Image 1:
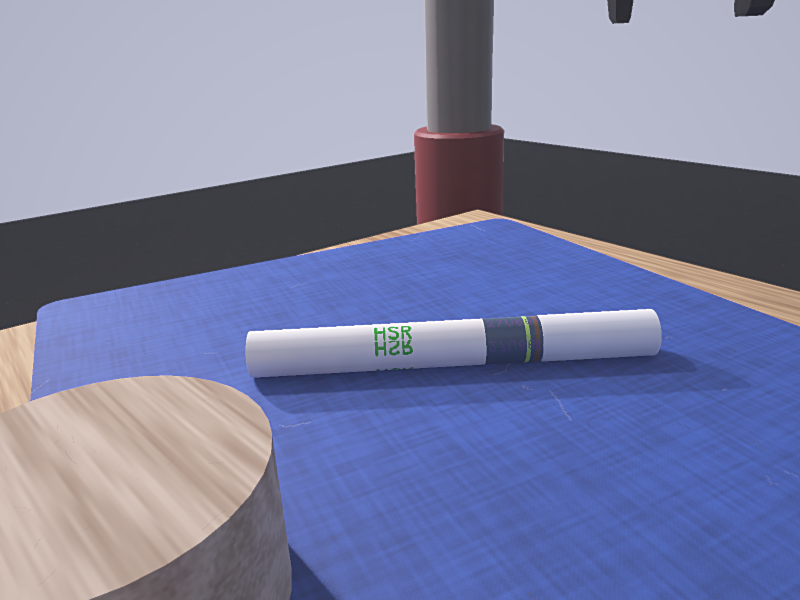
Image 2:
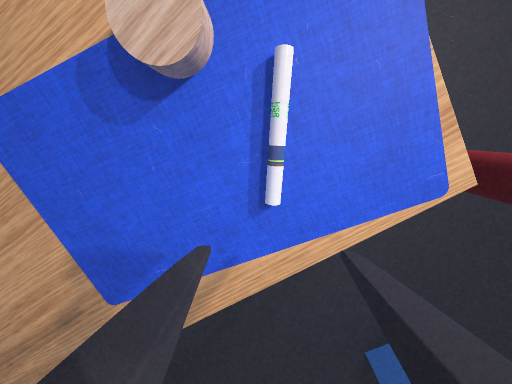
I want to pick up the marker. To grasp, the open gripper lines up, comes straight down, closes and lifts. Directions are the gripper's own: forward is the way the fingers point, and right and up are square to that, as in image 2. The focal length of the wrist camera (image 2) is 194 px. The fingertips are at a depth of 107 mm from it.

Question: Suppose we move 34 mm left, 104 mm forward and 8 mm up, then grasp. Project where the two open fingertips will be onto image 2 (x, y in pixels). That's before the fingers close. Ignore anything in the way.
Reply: (202, 186) and (270, 188)

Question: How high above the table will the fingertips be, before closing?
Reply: 4 mm

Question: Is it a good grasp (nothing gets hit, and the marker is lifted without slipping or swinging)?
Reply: No.

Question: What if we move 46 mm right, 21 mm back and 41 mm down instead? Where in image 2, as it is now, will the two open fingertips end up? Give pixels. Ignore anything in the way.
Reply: (294, 345) and (438, 351)

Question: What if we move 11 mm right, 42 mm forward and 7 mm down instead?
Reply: (238, 226) and (331, 229)

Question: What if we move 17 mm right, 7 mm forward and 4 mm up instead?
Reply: (242, 237) and (367, 242)

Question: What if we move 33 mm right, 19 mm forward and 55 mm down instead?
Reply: (265, 301) and (365, 304)
